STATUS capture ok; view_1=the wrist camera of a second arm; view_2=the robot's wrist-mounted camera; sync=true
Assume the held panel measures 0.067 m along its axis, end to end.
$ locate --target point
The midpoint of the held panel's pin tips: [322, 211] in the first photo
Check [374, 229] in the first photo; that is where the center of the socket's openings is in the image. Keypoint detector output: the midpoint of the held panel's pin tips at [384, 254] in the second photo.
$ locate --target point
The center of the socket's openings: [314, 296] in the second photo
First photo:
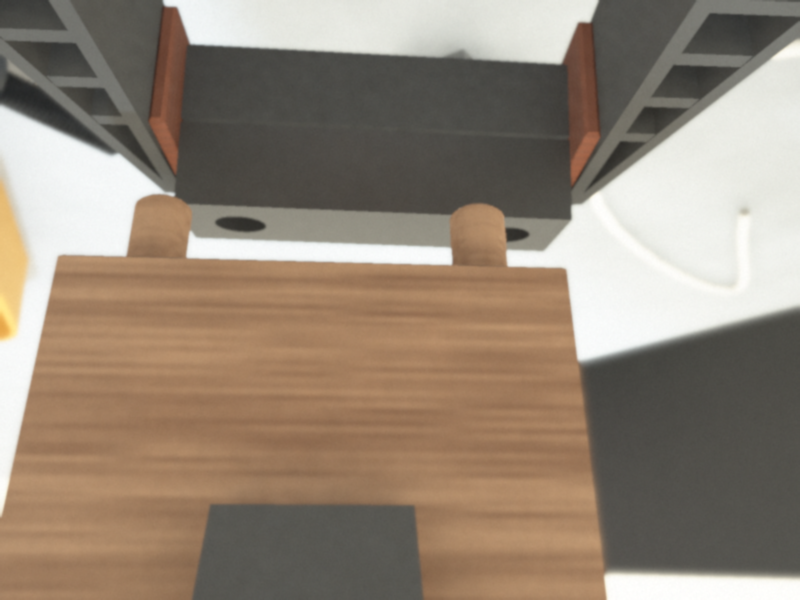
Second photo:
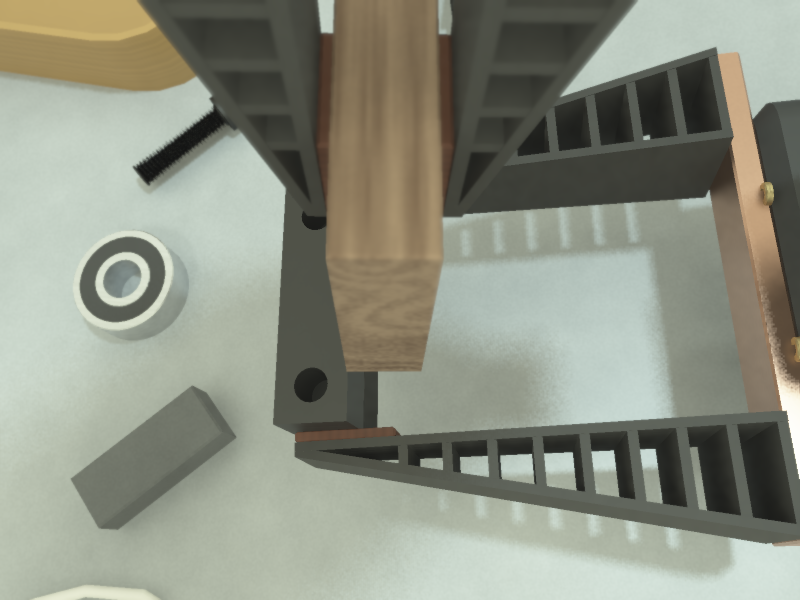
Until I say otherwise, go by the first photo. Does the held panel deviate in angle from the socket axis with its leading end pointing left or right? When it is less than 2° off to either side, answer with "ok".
ok

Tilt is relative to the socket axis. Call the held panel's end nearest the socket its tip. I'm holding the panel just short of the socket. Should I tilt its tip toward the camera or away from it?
Toward the camera.

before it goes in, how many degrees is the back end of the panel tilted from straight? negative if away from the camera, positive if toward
+15°

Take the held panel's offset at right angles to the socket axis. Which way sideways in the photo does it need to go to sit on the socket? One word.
right

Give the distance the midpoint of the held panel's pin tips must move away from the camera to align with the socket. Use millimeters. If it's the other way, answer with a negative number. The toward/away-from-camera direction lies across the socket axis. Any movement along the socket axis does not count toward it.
16.3

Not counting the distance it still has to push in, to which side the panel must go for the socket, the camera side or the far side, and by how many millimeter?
To the far side, 16.3 mm.
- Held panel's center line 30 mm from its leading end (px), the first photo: [312, 446]
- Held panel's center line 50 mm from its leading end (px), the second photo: [385, 124]
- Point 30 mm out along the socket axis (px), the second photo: [257, 240]
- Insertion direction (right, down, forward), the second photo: [0.24, 0.32, 0.92]
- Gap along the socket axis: 3.1 mm
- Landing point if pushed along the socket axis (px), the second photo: [388, 259]
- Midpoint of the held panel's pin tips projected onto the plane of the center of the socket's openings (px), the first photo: [323, 187]
